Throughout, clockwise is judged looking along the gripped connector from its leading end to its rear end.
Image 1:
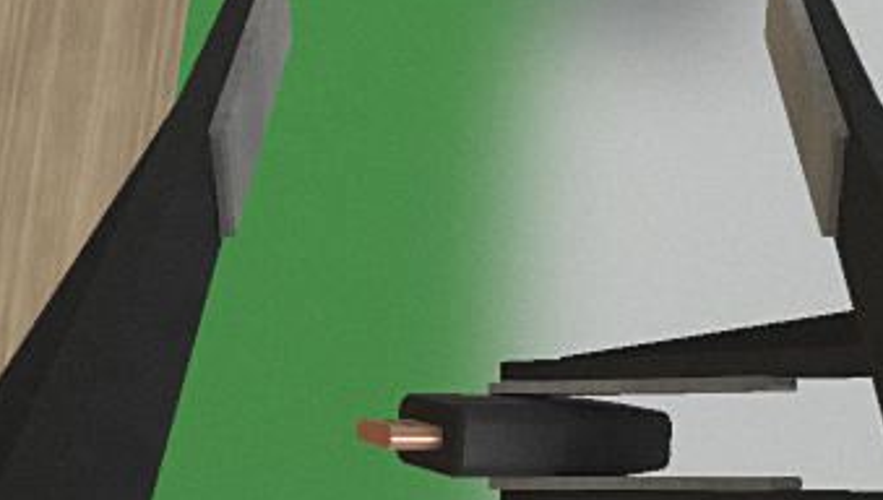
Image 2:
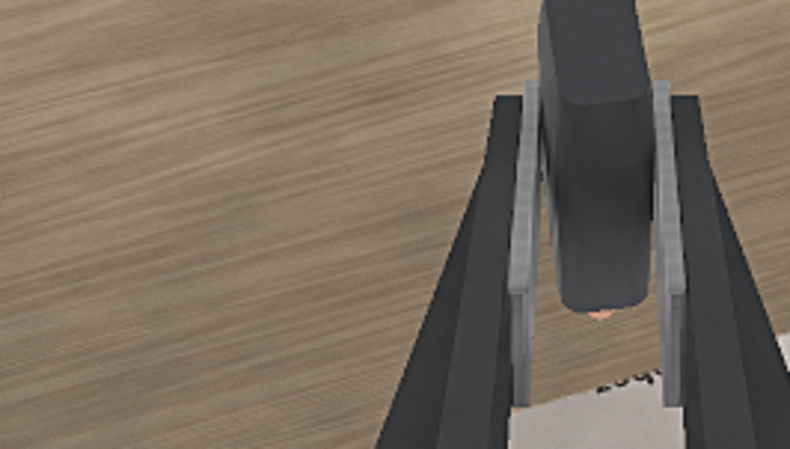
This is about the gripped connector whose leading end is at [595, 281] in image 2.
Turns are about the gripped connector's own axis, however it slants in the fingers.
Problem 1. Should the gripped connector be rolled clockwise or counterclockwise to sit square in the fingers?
Counterclockwise
